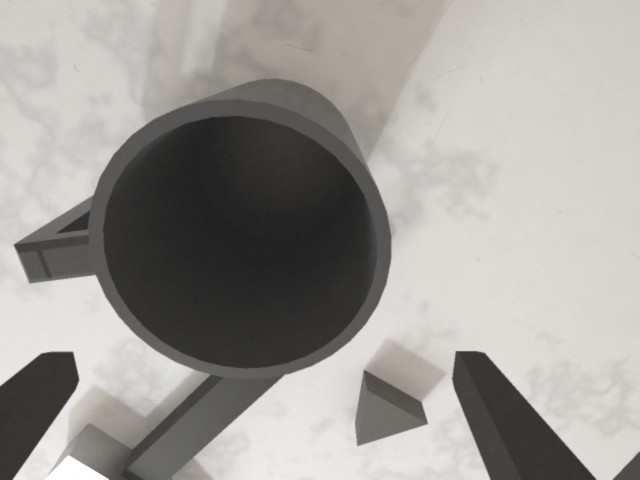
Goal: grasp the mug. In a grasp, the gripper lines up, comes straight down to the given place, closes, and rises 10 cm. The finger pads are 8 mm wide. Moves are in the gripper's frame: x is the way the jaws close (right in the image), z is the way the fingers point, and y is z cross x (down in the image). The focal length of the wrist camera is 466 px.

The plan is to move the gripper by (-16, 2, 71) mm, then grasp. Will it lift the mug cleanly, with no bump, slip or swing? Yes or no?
No

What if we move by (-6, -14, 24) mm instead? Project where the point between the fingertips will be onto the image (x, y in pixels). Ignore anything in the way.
(248, 252)

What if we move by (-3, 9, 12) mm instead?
(261, 366)
